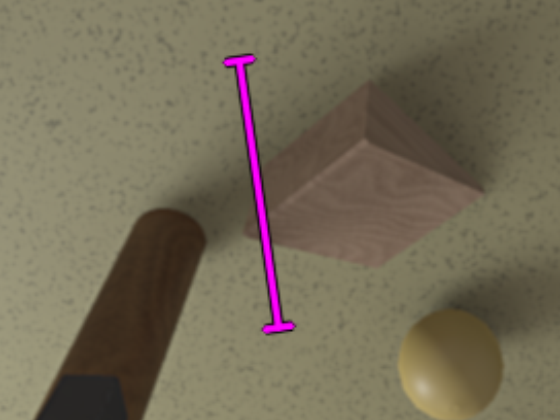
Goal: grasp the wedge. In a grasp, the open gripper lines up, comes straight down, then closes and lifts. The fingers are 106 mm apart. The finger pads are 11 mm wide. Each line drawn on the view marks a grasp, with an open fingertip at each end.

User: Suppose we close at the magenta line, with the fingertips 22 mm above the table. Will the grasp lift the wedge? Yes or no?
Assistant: No
